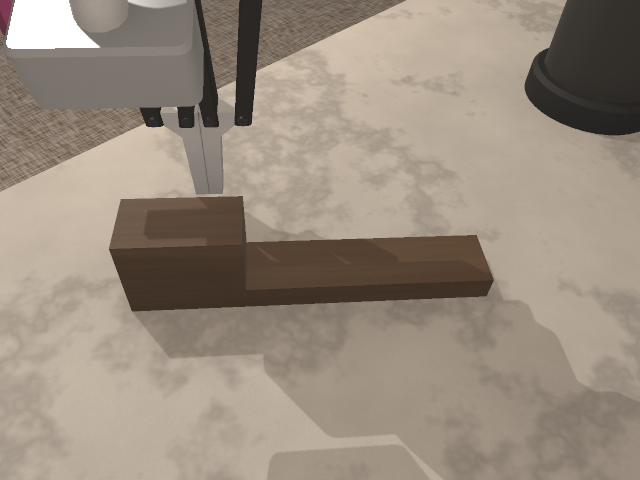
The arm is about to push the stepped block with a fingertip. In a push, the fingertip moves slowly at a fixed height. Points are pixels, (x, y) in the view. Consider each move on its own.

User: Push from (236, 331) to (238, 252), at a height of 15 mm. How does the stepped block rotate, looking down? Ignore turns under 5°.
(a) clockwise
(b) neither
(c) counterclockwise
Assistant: a

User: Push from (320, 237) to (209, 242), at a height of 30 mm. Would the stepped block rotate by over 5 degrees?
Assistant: No.

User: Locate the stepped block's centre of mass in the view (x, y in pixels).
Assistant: (260, 260)

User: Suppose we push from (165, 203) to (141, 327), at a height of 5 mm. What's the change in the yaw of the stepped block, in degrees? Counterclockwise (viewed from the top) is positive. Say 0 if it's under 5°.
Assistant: 30

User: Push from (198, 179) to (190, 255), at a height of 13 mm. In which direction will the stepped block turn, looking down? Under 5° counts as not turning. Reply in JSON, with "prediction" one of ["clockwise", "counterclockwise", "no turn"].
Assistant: {"prediction": "counterclockwise"}

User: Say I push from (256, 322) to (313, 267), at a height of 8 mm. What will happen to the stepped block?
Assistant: It slides, and turns counterclockwise by about 15° (seen from above).
